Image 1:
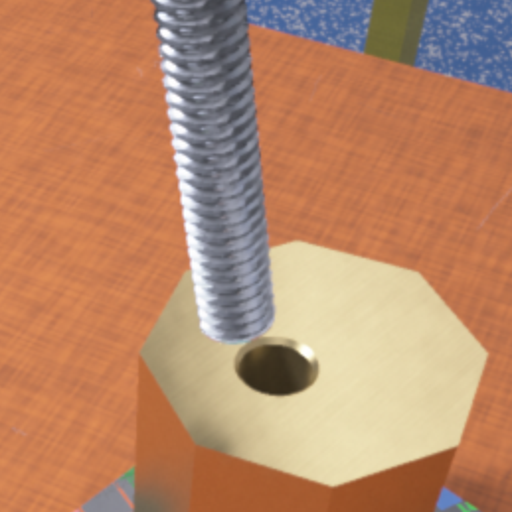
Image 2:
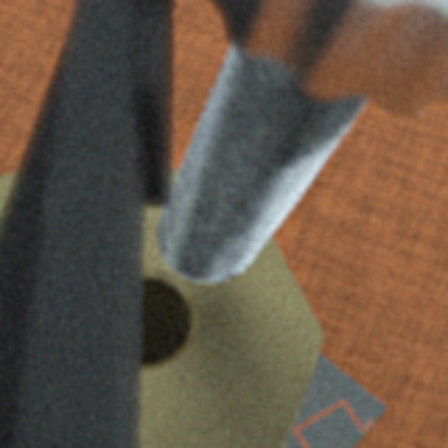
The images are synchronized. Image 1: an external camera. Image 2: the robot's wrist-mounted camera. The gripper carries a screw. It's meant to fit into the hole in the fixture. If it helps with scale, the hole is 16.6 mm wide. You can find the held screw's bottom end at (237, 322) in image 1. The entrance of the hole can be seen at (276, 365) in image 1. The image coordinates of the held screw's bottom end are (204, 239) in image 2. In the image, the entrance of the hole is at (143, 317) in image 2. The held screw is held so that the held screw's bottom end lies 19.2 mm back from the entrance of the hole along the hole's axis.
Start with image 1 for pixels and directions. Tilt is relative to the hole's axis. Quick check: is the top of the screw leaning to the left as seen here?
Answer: Yes.

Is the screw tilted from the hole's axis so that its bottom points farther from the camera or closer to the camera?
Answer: Closer

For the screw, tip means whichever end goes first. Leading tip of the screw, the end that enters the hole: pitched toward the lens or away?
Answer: Toward the lens

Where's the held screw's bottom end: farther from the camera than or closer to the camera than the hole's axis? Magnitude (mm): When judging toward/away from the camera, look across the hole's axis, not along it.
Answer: Closer, 8.8 mm

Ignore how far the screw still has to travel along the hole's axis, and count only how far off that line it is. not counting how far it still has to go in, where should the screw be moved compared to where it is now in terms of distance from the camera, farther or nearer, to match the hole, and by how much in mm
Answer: farther, 8.8 mm

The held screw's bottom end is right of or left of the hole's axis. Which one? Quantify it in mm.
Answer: Left, 9.5 mm
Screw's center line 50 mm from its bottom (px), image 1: (210, 96)
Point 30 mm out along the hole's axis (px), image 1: (294, 258)
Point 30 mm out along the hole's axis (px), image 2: (128, 255)
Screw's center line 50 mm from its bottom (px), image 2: (279, 106)
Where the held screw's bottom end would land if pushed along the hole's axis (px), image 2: (206, 280)
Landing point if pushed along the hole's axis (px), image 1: (229, 388)
